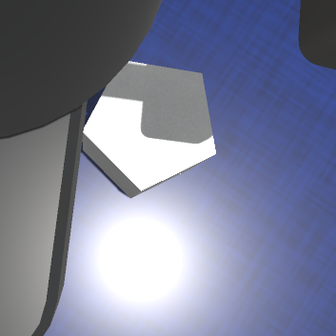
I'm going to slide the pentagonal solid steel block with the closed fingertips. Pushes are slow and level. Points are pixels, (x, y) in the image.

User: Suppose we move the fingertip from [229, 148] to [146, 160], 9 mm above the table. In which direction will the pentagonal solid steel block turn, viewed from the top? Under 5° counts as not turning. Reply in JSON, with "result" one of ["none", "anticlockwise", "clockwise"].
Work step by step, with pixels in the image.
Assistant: In the image, it goes mostly left.
The center of mass is at [145, 132]. Projected to the push's height, it's at [142, 137].
The push's line passes below the center of mass.
Pushing left, below the center of mass, turns it clockwise.
Answer: {"result": "clockwise"}
